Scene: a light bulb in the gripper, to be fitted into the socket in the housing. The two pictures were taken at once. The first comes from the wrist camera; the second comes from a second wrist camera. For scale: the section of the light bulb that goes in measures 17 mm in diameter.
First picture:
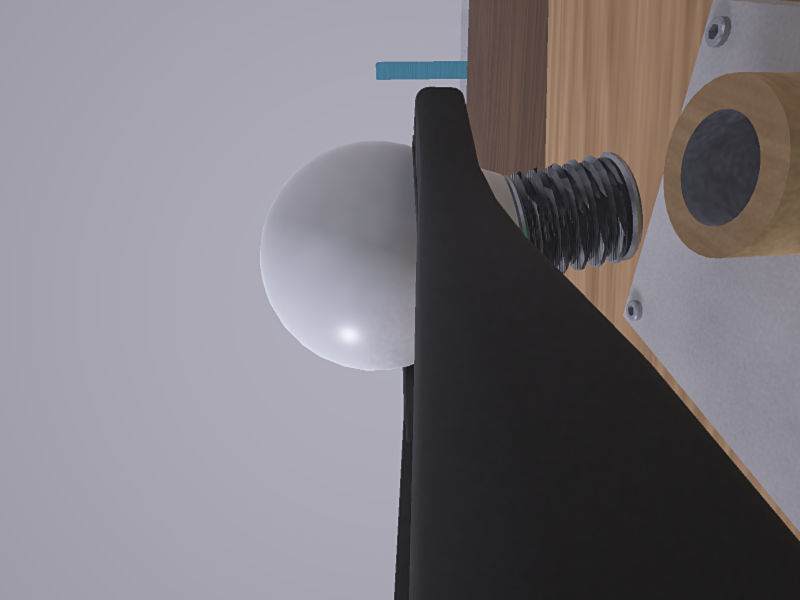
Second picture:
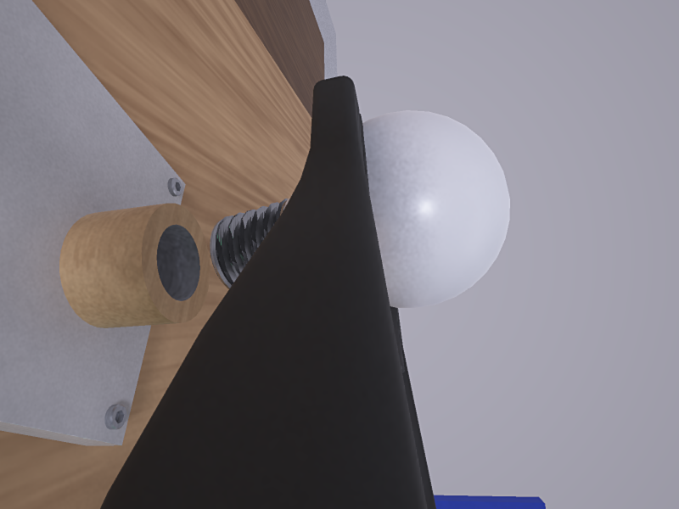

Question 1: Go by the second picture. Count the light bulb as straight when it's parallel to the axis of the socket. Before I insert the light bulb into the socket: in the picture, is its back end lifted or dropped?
Lifted

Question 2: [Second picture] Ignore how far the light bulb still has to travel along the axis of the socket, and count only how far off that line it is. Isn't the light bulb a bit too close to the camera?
Yes

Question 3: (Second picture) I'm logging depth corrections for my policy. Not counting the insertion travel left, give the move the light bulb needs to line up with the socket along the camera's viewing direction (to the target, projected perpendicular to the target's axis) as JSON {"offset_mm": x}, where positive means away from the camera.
{"offset_mm": 5.1}

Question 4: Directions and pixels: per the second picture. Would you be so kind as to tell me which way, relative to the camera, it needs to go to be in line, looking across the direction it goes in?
Away from the camera

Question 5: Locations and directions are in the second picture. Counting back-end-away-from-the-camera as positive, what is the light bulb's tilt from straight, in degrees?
-9 degrees

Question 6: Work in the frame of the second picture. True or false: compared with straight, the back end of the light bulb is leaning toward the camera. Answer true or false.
true
